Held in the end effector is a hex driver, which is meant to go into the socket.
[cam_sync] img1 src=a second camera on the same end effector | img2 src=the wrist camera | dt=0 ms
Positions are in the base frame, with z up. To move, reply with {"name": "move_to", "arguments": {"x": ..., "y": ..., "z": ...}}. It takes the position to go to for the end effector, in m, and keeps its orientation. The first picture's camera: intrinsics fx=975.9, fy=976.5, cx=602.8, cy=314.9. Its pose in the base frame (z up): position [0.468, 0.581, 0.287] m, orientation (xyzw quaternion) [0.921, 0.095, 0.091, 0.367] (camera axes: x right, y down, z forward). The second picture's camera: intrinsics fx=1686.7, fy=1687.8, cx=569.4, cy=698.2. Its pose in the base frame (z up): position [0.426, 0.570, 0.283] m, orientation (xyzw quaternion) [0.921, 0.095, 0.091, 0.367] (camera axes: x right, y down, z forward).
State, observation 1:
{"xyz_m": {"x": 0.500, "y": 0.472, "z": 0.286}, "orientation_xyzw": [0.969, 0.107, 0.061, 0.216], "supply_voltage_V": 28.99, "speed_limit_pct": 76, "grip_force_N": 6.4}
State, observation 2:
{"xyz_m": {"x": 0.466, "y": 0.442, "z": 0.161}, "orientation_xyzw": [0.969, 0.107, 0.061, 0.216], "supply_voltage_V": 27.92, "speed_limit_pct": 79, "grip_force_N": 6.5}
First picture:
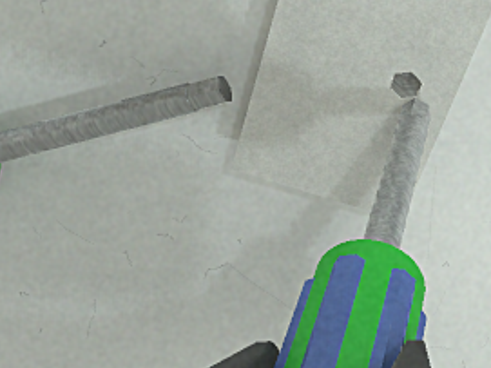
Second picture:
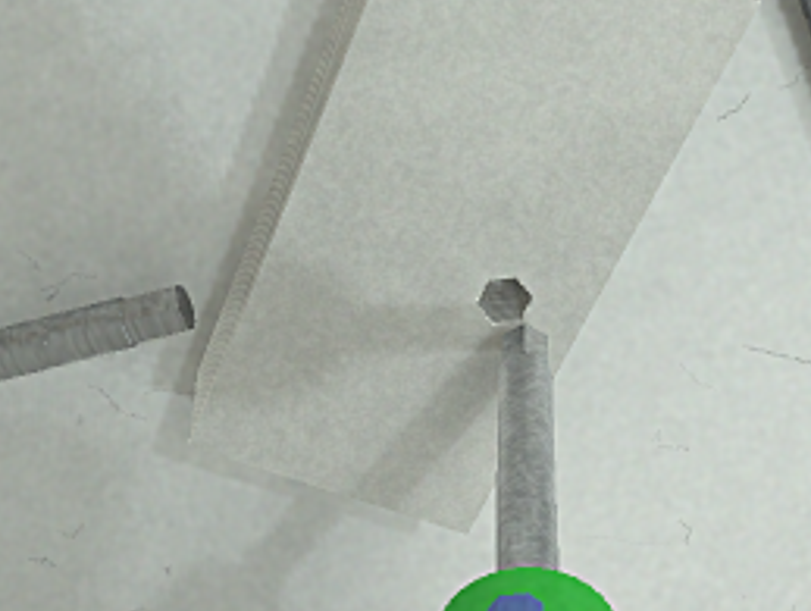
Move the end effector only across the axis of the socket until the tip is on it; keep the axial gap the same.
{"name": "move_to", "arguments": {"x": 0.462, "y": 0.445, "z": 0.161}}

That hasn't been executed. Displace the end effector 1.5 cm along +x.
{"name": "move_to", "arguments": {"x": 0.481, "y": 0.442, "z": 0.161}}
